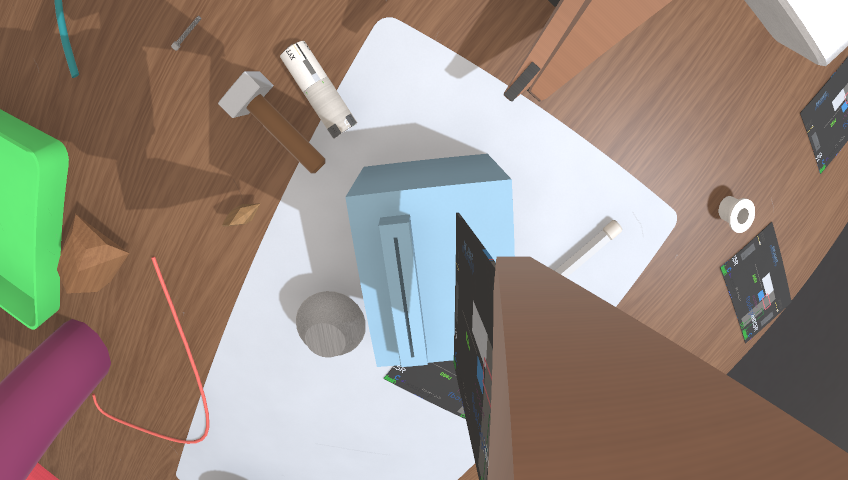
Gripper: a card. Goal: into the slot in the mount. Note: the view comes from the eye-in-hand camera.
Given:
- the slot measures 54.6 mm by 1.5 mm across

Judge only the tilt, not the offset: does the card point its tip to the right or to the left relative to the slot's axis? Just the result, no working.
left
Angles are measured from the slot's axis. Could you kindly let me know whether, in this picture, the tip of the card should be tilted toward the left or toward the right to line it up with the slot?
The tip should be tilted toward the right.
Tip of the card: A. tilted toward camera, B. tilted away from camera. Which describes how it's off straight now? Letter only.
B
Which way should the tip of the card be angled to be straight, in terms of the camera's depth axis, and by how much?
Toward the camera, 8°
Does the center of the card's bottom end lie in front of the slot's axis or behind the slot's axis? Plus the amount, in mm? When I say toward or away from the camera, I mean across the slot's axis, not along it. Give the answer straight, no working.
in front, 14.6 mm
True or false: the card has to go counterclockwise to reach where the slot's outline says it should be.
True.
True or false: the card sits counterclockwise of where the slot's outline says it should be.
False.
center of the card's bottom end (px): (456, 292)
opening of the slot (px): (404, 301)
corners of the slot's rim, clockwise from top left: (393, 239), (397, 239), (414, 355), (410, 355)
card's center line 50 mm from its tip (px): (481, 366)
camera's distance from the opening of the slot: 17.2 cm
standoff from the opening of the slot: 21.7 mm
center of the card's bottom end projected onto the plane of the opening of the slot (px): (451, 265)
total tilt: 8 degrees
